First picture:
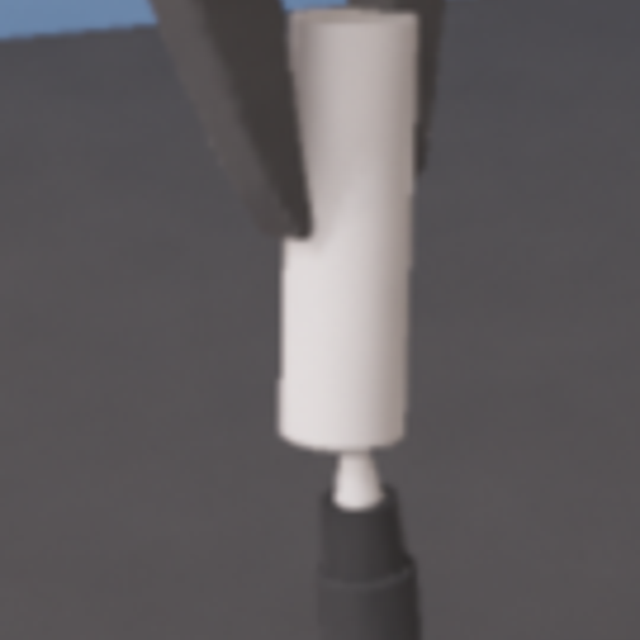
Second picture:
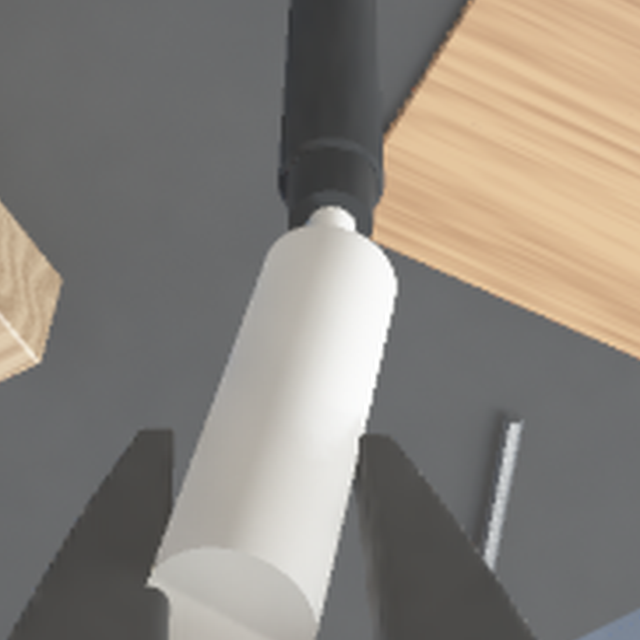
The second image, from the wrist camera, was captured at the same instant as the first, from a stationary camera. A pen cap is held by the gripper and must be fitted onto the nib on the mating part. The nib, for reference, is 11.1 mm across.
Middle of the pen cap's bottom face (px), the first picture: (342, 434)
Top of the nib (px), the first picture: (355, 453)
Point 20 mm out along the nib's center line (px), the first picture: (342, 301)
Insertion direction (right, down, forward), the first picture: [0.10, 0.93, 0.37]
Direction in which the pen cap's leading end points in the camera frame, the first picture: [-0.02, 0.97, 0.26]
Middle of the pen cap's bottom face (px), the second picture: (329, 280)
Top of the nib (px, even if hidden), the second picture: (330, 255)
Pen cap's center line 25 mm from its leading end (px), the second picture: (287, 418)
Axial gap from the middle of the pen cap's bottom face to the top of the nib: 2.2 mm
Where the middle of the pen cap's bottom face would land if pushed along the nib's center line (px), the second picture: (329, 268)
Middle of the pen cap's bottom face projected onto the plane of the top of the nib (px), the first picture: (344, 450)
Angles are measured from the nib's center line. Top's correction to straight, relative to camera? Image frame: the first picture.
7° toward the camera.
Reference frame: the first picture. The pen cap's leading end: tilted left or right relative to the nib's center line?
Left
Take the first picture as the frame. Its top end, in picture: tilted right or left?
right
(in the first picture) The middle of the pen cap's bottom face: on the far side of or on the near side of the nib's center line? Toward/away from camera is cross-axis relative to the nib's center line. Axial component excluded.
Far side
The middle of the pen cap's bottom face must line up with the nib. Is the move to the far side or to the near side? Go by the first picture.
Near side
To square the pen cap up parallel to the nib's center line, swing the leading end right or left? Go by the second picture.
Left
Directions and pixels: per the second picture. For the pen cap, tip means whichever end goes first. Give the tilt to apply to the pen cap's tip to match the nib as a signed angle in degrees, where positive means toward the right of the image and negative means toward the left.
-9°
